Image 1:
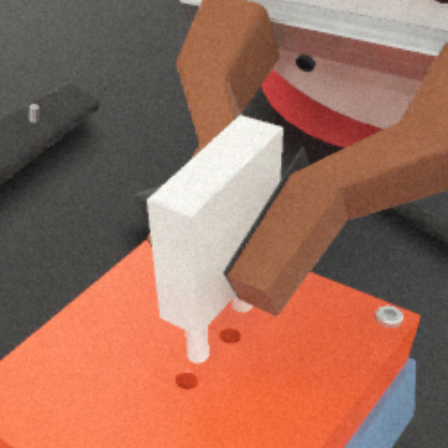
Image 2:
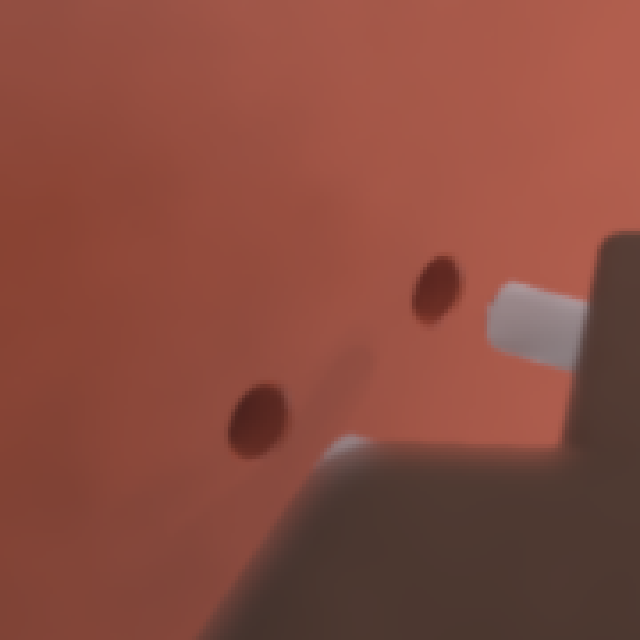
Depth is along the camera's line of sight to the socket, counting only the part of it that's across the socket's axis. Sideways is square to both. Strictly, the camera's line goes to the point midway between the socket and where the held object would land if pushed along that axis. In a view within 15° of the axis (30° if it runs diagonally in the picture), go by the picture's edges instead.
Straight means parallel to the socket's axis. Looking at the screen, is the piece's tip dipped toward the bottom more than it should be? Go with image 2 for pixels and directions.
Yes
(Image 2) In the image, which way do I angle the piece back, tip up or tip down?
Tip up
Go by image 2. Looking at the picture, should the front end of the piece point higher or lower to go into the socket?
higher
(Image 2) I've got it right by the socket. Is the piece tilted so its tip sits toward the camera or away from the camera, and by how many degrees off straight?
Tip toward the camera, 3°
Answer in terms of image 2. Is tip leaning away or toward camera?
toward
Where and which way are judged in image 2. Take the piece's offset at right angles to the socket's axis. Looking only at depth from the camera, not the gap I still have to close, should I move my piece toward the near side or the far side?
Toward the far side.
